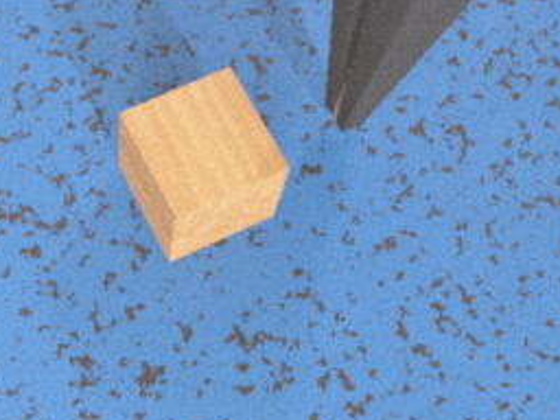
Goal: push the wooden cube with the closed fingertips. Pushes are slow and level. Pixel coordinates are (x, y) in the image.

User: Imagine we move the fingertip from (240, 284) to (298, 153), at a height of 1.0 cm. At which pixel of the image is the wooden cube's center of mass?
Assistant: (199, 166)

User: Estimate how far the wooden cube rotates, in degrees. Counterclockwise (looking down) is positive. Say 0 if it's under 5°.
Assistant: 32
